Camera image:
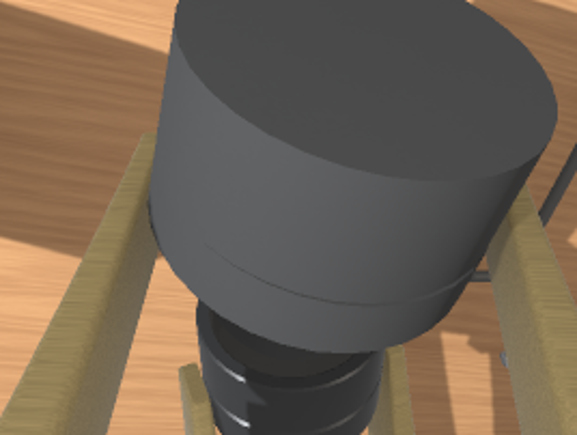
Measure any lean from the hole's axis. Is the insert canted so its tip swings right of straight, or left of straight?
Left
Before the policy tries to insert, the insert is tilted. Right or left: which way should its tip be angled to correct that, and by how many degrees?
Right, 13 degrees
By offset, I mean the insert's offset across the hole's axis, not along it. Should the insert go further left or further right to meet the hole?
right
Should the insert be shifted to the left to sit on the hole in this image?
No
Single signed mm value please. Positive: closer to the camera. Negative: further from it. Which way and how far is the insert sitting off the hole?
1.7
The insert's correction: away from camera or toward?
Away from the camera.
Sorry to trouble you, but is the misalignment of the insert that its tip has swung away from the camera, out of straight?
Yes
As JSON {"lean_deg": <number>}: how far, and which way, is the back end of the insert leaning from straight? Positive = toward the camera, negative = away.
{"lean_deg": 2}
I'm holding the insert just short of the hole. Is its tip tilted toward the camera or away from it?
Away from the camera.
